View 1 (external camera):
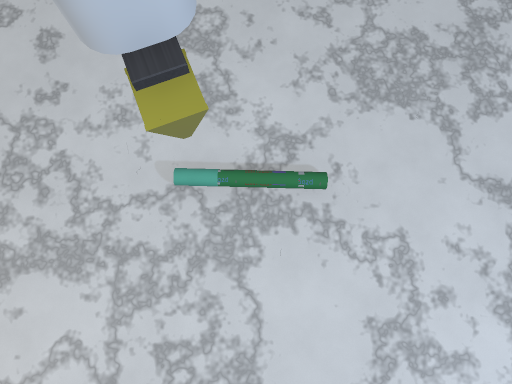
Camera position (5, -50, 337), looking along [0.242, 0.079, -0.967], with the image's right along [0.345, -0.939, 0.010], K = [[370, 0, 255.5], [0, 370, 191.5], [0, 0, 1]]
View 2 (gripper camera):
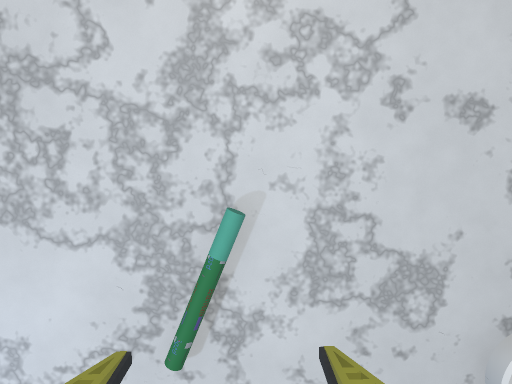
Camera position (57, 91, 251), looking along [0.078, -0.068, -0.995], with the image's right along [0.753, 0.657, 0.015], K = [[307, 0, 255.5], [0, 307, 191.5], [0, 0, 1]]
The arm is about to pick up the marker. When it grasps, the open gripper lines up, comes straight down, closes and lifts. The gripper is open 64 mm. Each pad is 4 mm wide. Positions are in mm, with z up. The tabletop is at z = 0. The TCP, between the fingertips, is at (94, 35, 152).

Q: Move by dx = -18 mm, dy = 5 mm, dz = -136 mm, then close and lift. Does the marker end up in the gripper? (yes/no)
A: no
